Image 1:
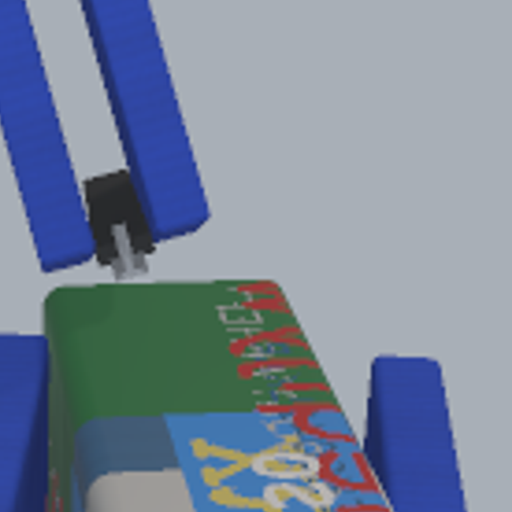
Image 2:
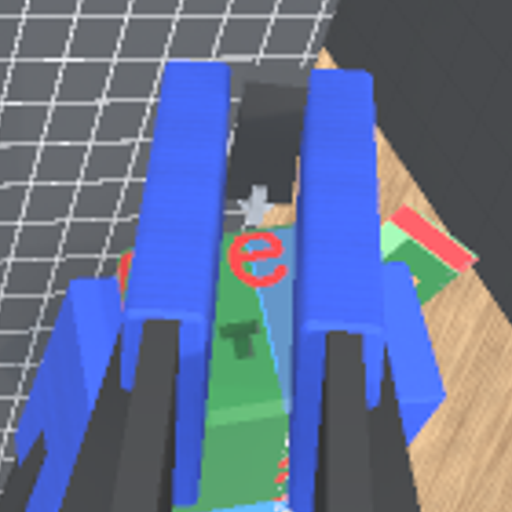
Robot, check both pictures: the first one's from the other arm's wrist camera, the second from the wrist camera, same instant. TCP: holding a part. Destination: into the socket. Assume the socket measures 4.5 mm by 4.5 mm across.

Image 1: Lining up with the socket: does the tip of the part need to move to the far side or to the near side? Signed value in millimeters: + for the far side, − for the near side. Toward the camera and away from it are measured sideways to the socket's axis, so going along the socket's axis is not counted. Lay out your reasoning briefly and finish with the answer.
Image 1: tip at (129, 267), socket at (162, 359)
Image 2: tip at (254, 215), socket at (241, 339)
Let g be the gap along the axis, d the offset away from image 1's camera, and s the offset to the right in image 1
s ≈ -0.1 mm
In image 1 it looks 10.9 mm out along the axis: 0.49 g - 0.87 d = 10.9
In image 2 it looks 12.6 mm out along the axis: 0.44 g + 0.9 d - 0.03 s = 12.6
Solving: g = 25.2 mm, d = 1.7 mm
Answer: -1.7
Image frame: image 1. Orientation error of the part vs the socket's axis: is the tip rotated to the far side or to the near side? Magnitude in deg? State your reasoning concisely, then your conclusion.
Tip at (129, 267)
20 mm back along its center line: (111, 198)
If it were straight, that would be at (106, 198)
The difference has a component of 1.4 px to the far side
At about 7.55 px/mm, that's 1.4 / 7.55 = 0.2 mm
Its rear end leans asin(0.2 / 20) = 1° that way, so its tip points to the near side
Answer: near side, 1°
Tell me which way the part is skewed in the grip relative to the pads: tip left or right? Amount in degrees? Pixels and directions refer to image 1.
left, 3°
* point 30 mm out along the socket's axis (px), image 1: (120, 237)
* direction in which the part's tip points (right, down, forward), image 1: [0.10, 0.42, -0.90]
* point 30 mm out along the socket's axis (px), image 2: (256, 206)
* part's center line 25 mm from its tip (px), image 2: (277, 76)
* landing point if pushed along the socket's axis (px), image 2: (242, 326)
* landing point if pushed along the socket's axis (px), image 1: (165, 373)
